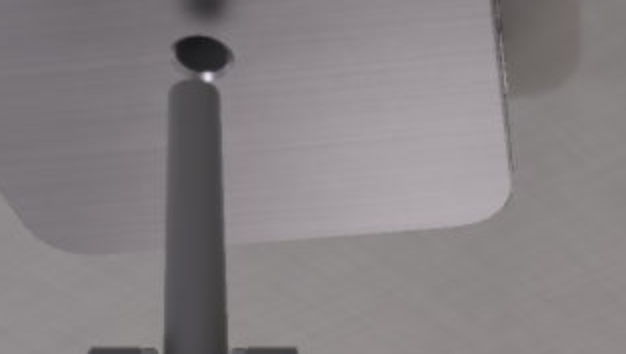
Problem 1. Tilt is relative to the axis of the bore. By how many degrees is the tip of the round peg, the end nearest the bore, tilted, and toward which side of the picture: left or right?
5° to the left
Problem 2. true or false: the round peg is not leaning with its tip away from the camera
false
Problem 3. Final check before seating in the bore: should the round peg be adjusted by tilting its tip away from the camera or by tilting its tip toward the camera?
It should be adjusted by tilting its tip 9° toward the camera.
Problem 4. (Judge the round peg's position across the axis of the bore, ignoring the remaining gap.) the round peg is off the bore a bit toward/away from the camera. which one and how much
toward, 0.6 mm
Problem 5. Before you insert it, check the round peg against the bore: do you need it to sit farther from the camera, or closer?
Farther
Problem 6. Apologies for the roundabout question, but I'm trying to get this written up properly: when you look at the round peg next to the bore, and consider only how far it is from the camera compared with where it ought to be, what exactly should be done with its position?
Move it farther from the camera
